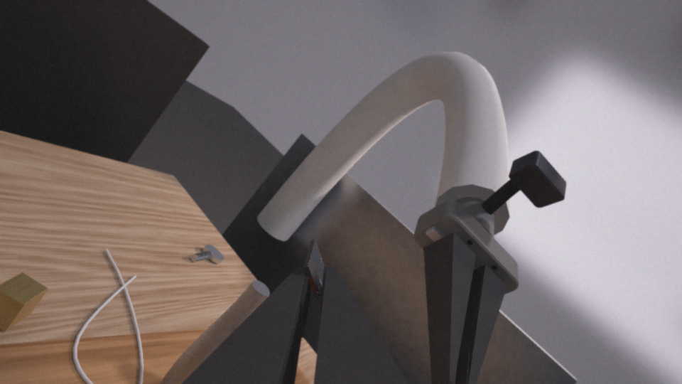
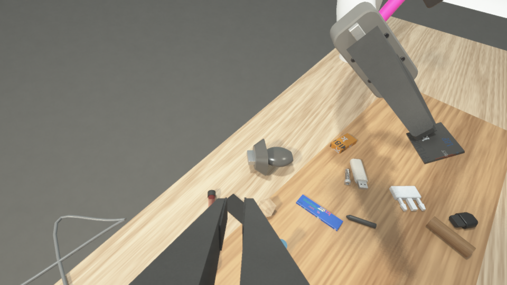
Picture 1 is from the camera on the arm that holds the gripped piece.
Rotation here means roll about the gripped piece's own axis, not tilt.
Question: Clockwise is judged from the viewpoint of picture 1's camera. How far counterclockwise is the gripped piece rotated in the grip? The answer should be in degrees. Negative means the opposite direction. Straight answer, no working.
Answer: 18
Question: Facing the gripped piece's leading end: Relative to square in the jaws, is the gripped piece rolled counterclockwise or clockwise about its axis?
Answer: clockwise
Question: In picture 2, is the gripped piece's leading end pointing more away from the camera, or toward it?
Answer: toward
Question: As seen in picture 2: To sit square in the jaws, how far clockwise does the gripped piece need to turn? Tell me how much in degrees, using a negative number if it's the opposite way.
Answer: -18
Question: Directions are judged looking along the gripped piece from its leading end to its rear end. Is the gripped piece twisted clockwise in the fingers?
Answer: yes
